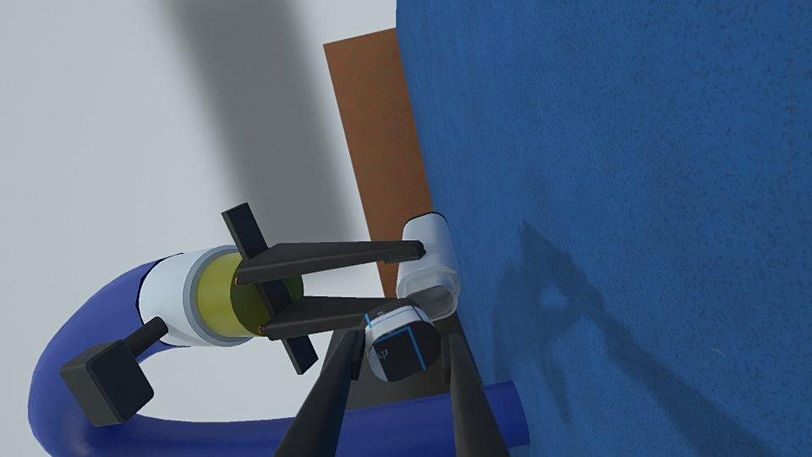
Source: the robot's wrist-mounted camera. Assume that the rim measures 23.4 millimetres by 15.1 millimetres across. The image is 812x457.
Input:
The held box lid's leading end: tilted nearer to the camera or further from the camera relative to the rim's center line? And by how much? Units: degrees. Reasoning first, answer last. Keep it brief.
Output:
Leading end at [391, 323]
20 mm back along its center line: [402, 344]
If it were straight, that would be at [388, 349]
The difference has a component of 4.9 px nearer to the camera
At about 2.38 px/mm, that's 4.9 / 2.38 = 2.1 mm
Its tail end leans asin(2.1 / 20) = 6° that way, so its leading end points further from the camera
Final answer: 6 degrees further
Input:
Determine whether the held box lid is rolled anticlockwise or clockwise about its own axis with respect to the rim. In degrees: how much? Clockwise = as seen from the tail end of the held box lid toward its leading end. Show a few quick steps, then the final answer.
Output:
Across its leading end, its midline runs from [361, 337] to [421, 310]
Matched to the rim, that would run from [361, 337] to [421, 310]
So it's rolled about 0°
Final answer: 0 degrees
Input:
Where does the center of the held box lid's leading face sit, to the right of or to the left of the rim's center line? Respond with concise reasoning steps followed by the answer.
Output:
Leading end at [391, 323], rim at [429, 305]
Gap along the axis ≈ 3.8 mm
Pushed straight on, it lands at [392, 319]
Its miss has a component of 36.8 px to the left
Scale that way ≈ 2.36 px/mm
Offset = 36.8 / 2.36 = 15.6 mm
Final answer: Left
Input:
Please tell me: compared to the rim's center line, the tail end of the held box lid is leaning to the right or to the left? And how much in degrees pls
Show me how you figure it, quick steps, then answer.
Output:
Leading end at [391, 323]
20 mm back along its center line: [402, 344]
If it were straight, that would be at [388, 349]
The difference has a component of 13.4 px to the right
At about 2.67 px/mm, that's 13.4 / 2.67 = 5.0 mm
Its tail end leans asin(5.0 / 20) = 14° that way, so its leading end points to the left
Final answer: 14 degrees right
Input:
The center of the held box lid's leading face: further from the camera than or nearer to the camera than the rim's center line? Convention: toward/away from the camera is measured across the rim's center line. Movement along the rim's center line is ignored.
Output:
Further
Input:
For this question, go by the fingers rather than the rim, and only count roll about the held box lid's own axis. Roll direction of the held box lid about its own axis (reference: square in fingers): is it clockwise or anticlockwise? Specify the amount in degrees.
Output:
22 degrees anticlockwise
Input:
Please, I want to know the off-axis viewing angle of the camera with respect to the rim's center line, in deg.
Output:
26
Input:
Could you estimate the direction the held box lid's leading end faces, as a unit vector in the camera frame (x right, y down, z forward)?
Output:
[-0.23, -0.17, 0.96]
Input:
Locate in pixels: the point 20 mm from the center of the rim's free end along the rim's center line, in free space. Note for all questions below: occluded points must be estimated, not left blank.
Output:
[431, 328]
